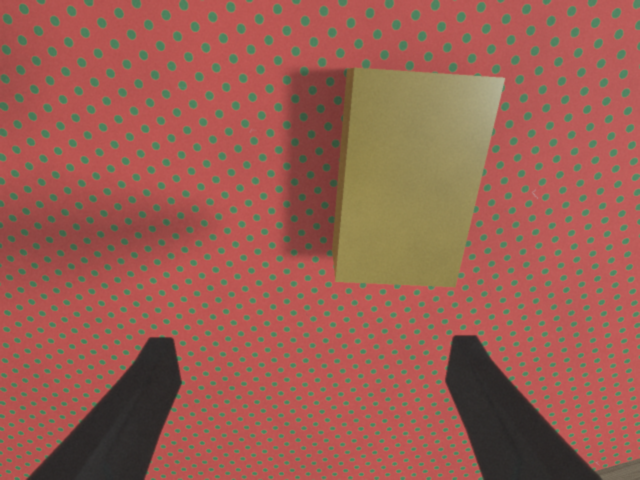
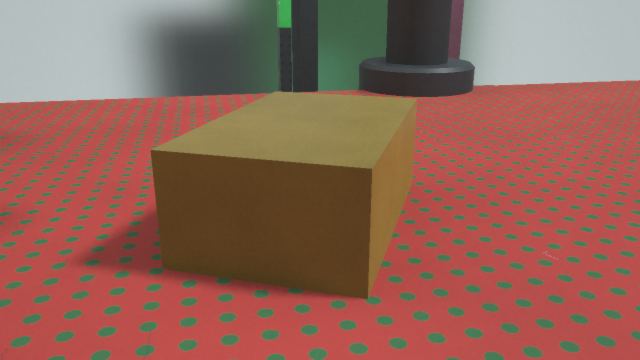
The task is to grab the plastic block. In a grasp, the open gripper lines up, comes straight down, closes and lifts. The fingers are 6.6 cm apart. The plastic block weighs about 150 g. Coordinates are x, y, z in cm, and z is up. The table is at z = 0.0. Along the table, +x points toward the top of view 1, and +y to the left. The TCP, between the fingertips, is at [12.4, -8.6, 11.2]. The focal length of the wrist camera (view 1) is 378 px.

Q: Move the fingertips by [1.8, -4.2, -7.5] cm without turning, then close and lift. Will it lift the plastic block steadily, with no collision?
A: No.

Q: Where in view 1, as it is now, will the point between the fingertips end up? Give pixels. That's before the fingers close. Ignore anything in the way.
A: [414, 197]

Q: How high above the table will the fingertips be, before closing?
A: 3.7 cm
